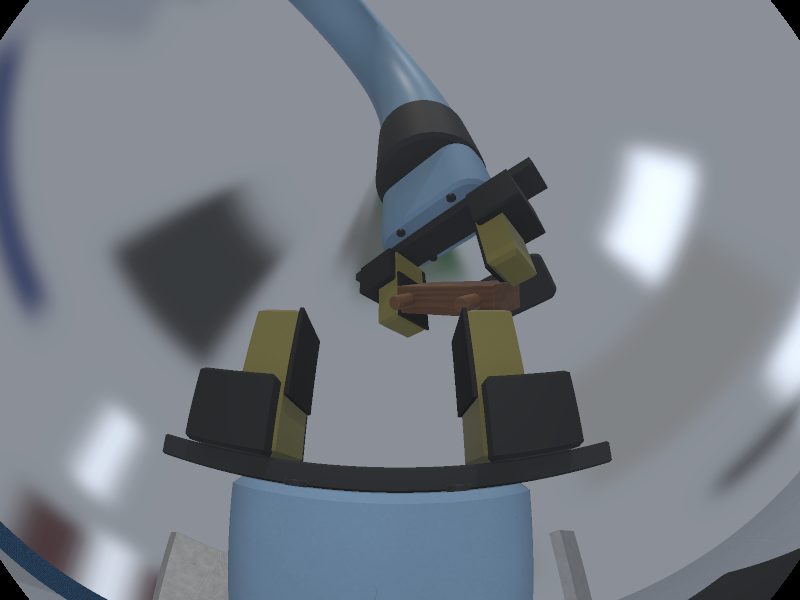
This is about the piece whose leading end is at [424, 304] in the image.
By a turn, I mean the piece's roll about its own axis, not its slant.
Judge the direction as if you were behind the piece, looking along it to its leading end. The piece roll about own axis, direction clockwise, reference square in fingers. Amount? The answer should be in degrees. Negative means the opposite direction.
-25
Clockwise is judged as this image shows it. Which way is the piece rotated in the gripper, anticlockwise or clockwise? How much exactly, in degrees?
25 degrees clockwise
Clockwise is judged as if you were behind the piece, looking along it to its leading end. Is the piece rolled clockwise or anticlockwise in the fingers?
Anticlockwise
